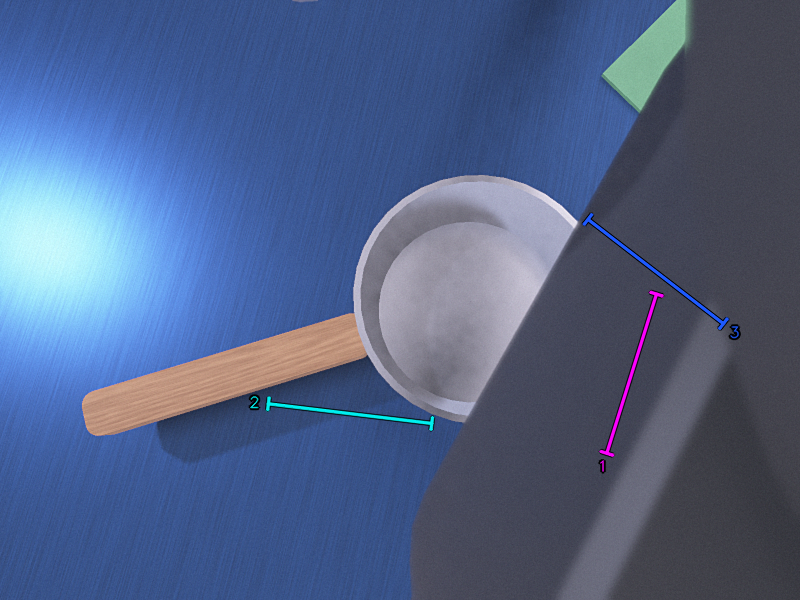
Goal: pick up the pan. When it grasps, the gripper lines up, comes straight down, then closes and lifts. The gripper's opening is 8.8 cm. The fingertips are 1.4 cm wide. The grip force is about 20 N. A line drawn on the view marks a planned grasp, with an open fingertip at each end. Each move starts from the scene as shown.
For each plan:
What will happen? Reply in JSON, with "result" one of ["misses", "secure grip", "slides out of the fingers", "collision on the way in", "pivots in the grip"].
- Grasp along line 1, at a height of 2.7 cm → {"result": "misses"}
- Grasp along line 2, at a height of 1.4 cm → {"result": "collision on the way in"}
